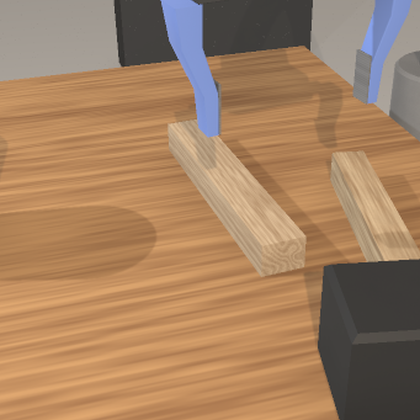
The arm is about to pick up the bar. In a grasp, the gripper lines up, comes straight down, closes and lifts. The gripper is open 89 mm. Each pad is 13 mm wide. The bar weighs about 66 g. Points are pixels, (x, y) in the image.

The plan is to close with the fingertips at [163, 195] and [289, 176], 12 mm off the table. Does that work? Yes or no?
Yes
